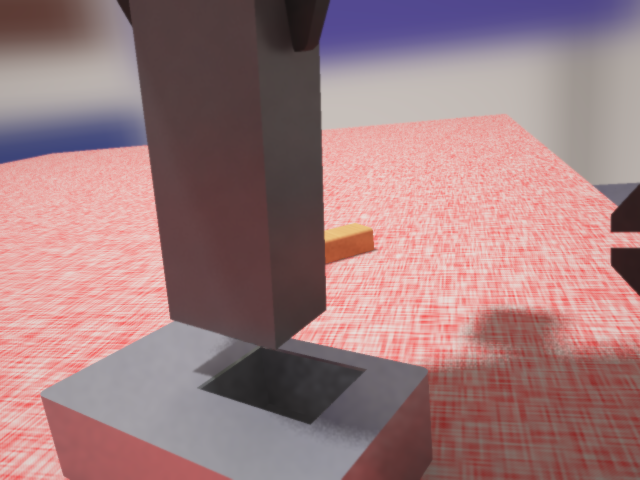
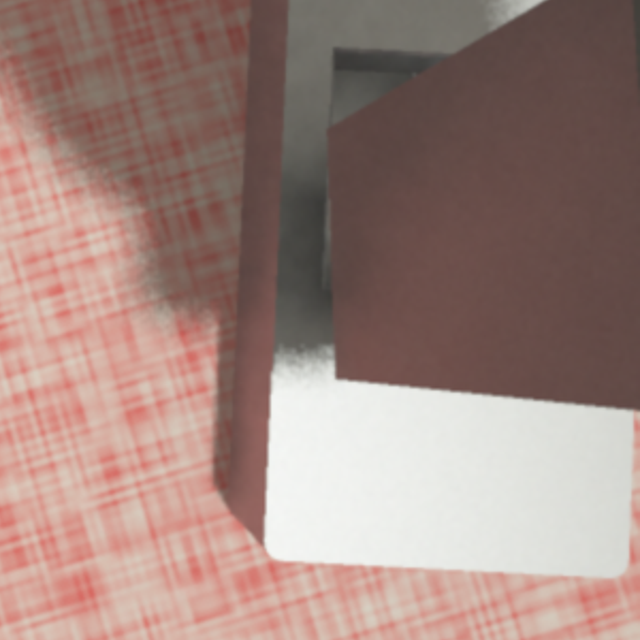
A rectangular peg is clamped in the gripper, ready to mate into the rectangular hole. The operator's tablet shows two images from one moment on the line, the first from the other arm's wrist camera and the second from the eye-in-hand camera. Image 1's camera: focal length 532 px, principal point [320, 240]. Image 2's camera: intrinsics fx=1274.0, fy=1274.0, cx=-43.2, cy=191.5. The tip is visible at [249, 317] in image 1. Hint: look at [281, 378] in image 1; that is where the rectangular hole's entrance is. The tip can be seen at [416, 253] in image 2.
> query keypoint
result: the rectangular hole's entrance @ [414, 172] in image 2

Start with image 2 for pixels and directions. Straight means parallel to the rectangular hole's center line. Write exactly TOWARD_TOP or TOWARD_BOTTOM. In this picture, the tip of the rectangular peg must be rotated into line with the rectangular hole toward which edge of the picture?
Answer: TOWARD_TOP
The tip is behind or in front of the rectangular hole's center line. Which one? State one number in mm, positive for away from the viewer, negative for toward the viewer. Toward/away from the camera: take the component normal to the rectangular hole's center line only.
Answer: -5.2
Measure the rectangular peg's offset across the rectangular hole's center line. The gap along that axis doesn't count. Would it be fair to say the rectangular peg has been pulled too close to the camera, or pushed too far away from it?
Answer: pulled
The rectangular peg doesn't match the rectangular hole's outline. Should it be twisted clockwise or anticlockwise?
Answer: clockwise
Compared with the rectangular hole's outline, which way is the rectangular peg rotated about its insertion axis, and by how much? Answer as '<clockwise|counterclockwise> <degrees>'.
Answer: counterclockwise 3.0
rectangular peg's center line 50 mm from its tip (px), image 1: [234, 131]
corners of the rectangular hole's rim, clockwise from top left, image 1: [199, 387], [260, 345], [363, 369], [309, 422]
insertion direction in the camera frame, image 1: [0.10, 0.96, 0.28]
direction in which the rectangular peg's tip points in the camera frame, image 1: [0.03, 0.95, 0.31]
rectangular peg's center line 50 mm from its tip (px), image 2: [592, 218]
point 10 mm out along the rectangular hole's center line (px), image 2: [439, 169]
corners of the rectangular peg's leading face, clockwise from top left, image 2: [331, 136], [492, 136], [504, 373], [339, 373]
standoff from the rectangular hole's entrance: 13.7 mm
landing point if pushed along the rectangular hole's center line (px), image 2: [383, 252]
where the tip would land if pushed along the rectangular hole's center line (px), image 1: [256, 362]
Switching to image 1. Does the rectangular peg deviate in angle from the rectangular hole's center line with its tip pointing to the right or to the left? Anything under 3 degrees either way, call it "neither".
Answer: left
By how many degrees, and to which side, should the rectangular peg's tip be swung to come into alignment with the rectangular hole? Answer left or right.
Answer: 3.9 degrees, right
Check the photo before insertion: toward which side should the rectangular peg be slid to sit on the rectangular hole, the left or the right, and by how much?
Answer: The right, 6.1 mm
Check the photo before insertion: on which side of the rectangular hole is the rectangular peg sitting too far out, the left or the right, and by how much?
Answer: The left, 6.1 mm
